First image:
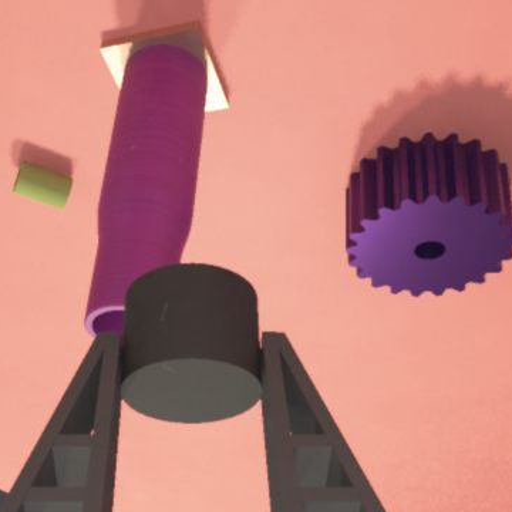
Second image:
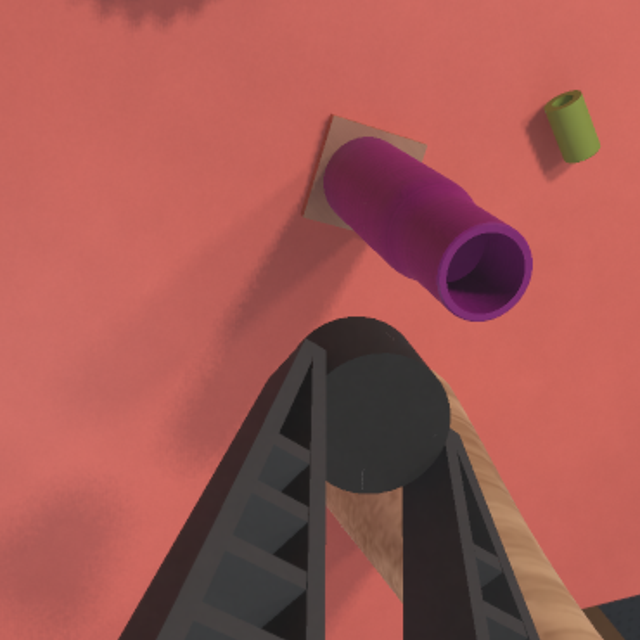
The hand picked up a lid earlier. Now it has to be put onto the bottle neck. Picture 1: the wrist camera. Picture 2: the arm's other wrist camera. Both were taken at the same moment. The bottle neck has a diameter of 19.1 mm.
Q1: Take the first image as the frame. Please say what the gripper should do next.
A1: Tilt the lid's back end 5 deg left, pivoting on its leading end. Shift the lid 11.5 mm left and 29.5 mm away from the camera. Then guide it straight on.
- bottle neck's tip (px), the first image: [127, 329]
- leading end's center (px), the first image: [191, 300]
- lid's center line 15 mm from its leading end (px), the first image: [191, 374]
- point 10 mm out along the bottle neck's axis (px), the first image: [121, 370]
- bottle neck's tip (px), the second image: [486, 274]
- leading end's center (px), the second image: [352, 381]
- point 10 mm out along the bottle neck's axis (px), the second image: [509, 291]
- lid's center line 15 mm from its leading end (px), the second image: [371, 416]
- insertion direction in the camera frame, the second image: [-0.29, -0.43, 0.86]
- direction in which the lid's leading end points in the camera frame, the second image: [-0.22, -0.38, 0.90]
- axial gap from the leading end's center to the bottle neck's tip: 9.9 mm
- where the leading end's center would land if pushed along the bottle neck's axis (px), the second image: [337, 359]
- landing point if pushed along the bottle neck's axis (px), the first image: [196, 256]
